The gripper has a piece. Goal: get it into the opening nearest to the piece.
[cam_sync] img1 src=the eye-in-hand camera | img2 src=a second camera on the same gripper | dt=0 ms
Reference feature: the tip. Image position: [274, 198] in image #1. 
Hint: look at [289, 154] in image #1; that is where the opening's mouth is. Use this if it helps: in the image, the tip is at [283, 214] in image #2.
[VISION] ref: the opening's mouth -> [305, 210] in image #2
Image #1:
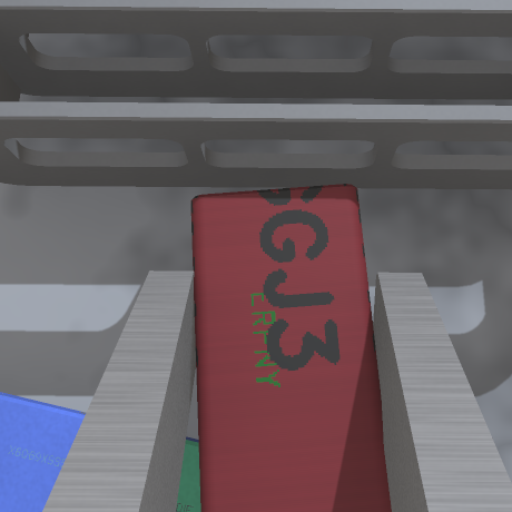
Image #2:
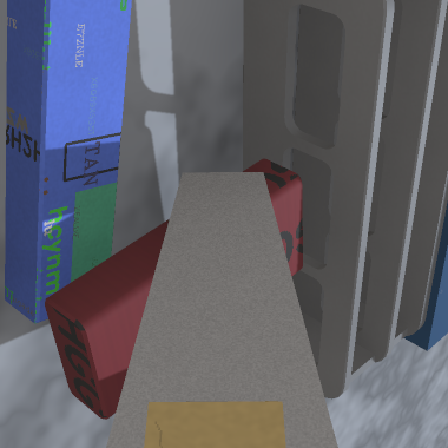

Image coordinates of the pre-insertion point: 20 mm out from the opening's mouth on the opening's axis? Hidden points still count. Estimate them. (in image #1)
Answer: [288, 271]
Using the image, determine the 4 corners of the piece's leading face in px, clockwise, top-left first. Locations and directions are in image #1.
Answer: [193, 194], [354, 183], [349, 201], [200, 212]
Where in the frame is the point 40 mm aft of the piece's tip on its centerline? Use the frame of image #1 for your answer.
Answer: [293, 457]
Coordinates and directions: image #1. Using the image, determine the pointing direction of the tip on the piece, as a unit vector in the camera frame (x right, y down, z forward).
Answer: [-0.08, -0.93, 0.36]
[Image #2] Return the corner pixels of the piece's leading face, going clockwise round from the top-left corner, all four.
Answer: [262, 157], [301, 175], [302, 268], [267, 248]
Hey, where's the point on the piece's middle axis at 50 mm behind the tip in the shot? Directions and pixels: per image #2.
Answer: [113, 335]
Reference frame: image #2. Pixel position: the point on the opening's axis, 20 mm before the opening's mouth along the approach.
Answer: [246, 246]
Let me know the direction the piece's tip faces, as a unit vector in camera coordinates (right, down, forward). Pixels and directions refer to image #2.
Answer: [0.70, -0.51, 0.51]
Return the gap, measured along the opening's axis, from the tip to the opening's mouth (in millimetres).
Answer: 7.7 mm
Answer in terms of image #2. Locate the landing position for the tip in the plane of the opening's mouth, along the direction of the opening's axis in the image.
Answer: [305, 201]
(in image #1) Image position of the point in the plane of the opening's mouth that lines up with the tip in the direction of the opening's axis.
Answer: [275, 154]
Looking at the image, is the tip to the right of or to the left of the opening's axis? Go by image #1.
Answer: left
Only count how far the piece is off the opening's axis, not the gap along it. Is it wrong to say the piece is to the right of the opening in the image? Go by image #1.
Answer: Yes
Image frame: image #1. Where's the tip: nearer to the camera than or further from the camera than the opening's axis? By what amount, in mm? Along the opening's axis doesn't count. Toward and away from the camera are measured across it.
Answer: further, 0.1 mm
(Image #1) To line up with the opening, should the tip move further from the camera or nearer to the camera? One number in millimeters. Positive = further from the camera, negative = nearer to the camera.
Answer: -0.1
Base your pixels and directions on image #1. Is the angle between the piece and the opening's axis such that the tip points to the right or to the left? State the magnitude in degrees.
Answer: left, 5°
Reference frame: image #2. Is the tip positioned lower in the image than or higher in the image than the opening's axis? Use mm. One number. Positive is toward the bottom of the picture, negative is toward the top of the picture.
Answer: -1.8
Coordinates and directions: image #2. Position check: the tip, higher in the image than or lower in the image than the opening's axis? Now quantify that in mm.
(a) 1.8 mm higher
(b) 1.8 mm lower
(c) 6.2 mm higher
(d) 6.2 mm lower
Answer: a
